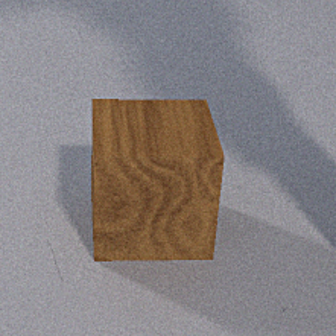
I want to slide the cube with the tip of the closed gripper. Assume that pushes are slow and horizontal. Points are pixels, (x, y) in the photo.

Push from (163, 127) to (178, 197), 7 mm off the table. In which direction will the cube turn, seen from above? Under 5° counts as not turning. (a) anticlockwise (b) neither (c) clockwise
c
